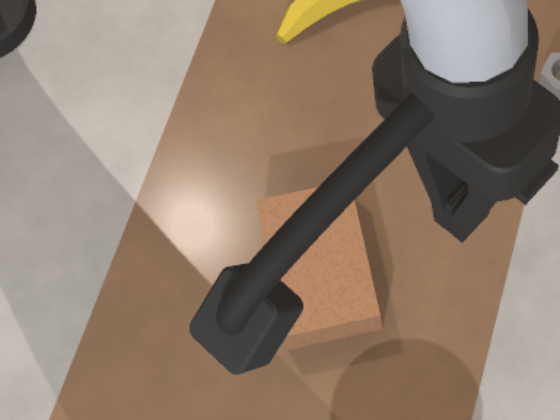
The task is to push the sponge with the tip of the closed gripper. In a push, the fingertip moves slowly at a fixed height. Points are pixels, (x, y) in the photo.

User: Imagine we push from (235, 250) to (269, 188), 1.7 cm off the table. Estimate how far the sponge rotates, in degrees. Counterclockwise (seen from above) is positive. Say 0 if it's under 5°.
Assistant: -18
